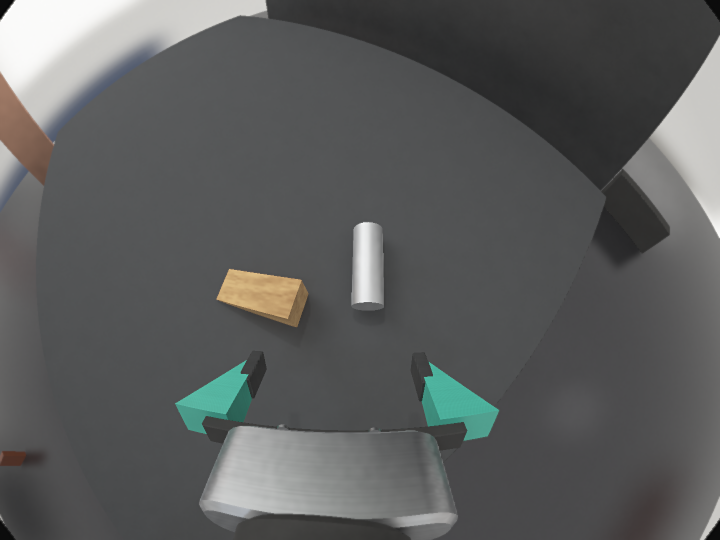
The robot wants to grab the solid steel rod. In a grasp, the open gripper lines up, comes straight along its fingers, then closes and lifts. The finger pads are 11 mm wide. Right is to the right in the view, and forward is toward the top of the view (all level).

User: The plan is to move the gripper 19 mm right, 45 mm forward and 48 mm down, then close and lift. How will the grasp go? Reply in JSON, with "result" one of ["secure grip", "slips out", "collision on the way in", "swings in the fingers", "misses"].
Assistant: {"result": "misses"}

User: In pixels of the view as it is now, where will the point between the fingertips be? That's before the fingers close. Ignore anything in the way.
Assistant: [366, 308]
